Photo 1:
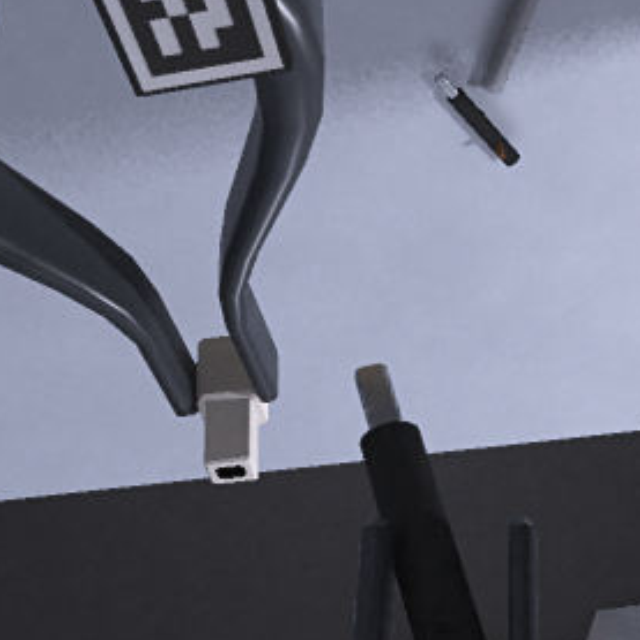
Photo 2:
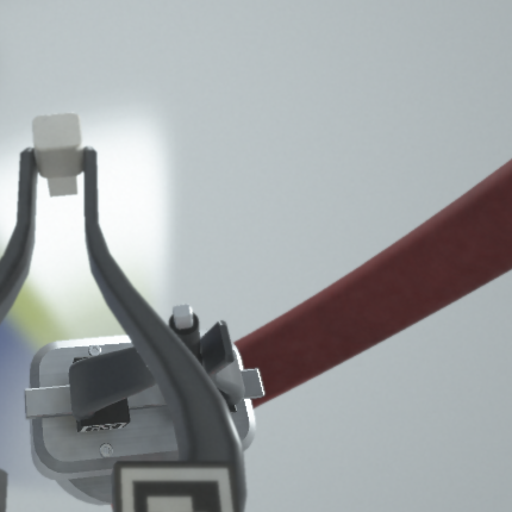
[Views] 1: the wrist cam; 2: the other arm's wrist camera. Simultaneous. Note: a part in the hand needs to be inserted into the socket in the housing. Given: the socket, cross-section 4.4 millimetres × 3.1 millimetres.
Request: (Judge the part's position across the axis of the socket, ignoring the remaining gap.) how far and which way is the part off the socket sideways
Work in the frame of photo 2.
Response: 29.8 mm right

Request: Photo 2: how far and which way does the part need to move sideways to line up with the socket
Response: 29.8 mm left

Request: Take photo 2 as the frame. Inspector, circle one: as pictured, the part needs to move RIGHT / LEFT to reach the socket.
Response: Left

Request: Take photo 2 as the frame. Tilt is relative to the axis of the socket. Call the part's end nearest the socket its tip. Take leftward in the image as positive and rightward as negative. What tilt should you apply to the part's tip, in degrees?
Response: -9°

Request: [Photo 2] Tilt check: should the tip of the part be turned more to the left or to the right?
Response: right

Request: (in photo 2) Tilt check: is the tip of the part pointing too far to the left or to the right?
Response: left

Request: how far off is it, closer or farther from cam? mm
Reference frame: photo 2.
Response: closer, 24.0 mm

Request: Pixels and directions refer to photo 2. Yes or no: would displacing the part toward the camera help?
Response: No

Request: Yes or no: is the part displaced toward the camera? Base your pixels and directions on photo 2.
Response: Yes

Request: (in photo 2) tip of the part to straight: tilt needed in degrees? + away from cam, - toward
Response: +2°
